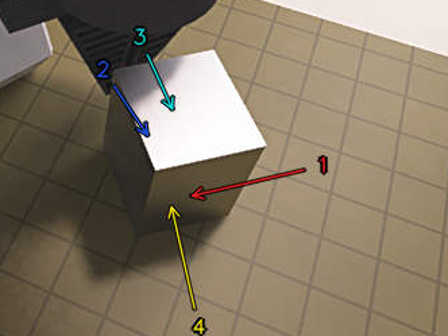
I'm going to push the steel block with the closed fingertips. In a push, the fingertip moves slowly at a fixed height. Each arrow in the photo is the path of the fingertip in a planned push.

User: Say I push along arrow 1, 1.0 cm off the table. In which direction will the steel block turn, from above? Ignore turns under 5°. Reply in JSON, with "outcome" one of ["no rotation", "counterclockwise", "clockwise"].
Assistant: {"outcome": "clockwise"}
